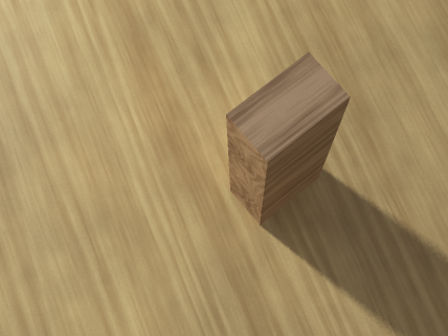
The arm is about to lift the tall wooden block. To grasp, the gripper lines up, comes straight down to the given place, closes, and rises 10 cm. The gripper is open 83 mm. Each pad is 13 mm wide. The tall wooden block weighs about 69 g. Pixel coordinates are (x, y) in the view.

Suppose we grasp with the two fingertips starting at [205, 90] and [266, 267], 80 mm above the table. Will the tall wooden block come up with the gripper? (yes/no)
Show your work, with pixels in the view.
Way in: clear.
The fingers overlap it by 25 mm from their tips.
They only catch its edge, so the first finger pushes it aside.
Answer: no
